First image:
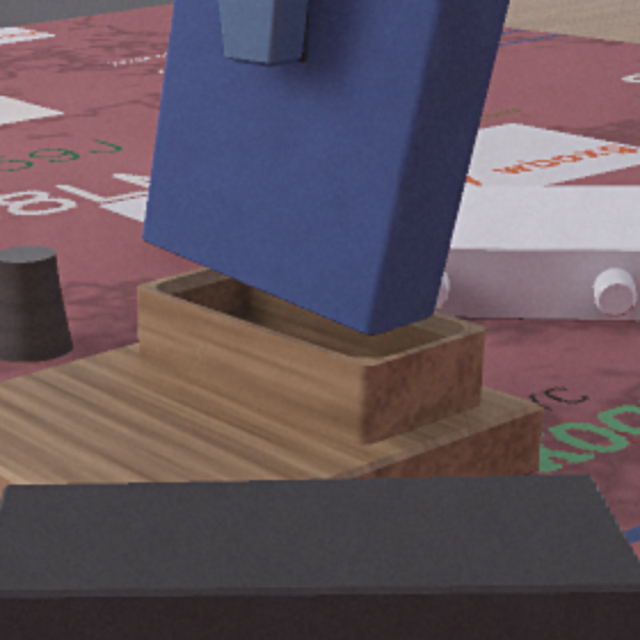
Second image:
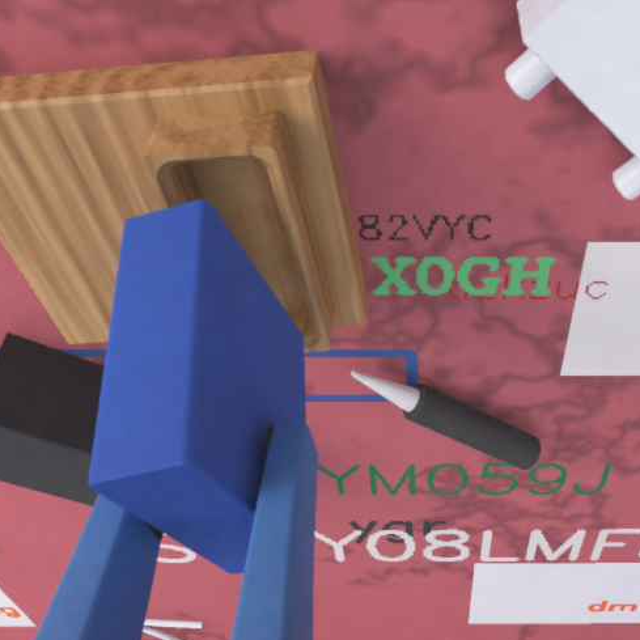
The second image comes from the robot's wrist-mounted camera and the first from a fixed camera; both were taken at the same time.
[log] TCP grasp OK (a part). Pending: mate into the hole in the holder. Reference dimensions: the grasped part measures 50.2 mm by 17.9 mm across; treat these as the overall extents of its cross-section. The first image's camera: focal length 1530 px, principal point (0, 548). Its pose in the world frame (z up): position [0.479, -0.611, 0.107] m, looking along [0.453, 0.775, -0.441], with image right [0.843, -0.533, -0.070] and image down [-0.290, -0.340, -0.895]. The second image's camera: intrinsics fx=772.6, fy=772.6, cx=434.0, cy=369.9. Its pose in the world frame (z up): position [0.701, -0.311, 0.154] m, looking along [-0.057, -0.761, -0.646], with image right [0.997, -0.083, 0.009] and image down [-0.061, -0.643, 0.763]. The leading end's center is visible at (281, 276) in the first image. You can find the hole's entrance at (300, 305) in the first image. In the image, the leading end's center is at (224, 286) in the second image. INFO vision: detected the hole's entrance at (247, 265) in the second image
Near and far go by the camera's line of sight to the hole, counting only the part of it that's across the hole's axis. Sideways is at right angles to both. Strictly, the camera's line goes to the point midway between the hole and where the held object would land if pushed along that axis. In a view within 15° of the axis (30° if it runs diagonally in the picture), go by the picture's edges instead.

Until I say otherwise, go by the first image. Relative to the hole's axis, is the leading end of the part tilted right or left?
Left
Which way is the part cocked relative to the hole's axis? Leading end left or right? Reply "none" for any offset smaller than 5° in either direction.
Left
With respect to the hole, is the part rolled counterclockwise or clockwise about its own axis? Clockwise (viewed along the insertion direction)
Counterclockwise
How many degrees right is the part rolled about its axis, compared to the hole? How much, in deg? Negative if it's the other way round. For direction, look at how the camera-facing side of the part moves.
9
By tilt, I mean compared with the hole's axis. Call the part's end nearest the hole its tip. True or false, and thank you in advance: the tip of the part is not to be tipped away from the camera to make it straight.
True
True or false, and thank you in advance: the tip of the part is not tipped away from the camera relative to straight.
False
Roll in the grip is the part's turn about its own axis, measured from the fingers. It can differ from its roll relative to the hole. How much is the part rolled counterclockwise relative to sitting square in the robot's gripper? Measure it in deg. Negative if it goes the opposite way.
9
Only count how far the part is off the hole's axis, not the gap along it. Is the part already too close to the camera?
Yes
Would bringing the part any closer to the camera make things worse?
Yes
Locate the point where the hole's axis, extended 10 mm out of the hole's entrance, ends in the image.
(301, 248)
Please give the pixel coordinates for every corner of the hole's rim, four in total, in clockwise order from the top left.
(160, 286), (244, 263), (458, 327), (368, 356)
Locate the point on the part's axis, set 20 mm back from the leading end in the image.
(303, 158)
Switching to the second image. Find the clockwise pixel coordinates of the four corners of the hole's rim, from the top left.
(163, 170), (261, 162), (315, 342), (236, 347)
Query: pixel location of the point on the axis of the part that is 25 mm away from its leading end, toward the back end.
(220, 384)
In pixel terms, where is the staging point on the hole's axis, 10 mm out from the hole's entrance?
(241, 297)
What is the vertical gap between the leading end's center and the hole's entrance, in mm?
6
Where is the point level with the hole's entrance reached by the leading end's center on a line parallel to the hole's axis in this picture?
(228, 267)
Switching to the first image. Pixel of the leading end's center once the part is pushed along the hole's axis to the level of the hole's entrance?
(281, 311)
